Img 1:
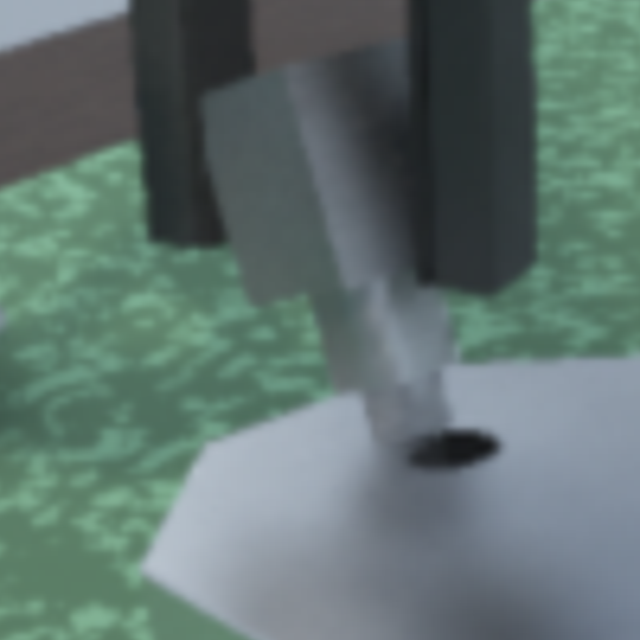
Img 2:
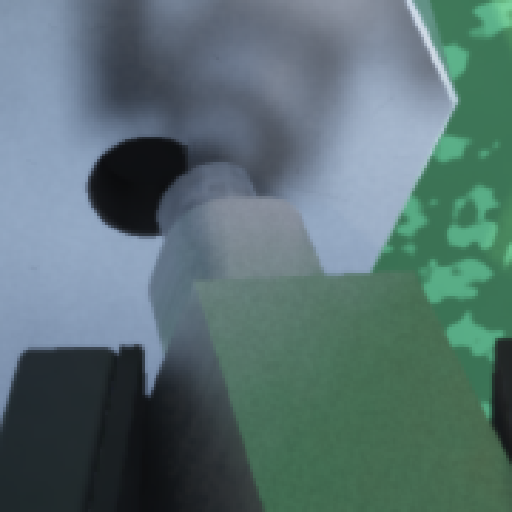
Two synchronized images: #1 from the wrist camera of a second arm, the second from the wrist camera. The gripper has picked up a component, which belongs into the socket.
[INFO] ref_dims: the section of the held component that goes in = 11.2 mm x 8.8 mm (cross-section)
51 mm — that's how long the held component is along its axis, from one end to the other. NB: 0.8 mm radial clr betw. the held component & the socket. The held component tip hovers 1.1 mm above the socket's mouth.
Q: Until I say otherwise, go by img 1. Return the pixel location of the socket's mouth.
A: [451, 449]
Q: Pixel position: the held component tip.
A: [414, 432]
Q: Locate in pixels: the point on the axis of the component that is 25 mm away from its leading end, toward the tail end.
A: [363, 254]
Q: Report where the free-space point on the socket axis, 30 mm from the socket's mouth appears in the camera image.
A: [430, 234]
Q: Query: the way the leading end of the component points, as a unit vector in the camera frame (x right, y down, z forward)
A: [0.27, 0.95, 0.16]
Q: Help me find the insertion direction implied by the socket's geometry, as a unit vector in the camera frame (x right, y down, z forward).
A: [0.08, 0.91, 0.40]
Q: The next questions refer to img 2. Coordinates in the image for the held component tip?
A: [206, 200]
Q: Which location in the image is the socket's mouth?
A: [149, 187]
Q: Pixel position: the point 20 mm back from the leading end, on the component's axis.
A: [259, 357]
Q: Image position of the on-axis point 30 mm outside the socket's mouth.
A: [126, 429]
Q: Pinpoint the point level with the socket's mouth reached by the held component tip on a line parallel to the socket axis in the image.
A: [206, 192]
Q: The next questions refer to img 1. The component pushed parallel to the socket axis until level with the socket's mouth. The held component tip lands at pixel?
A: [415, 440]
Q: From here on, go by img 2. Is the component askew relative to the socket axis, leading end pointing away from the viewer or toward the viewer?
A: toward
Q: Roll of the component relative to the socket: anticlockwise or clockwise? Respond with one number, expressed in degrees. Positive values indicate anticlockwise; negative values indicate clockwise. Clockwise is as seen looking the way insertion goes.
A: -19
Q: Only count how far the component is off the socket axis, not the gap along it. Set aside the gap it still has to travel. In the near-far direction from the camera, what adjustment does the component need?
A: Move it nearer the camera.
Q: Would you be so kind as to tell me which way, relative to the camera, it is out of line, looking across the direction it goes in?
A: Away from the camera
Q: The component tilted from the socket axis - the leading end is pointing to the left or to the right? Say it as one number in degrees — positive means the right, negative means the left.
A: -16
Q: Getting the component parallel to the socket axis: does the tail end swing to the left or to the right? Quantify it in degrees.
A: left, 16°
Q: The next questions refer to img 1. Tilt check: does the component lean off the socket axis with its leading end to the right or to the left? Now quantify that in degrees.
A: right, 10°
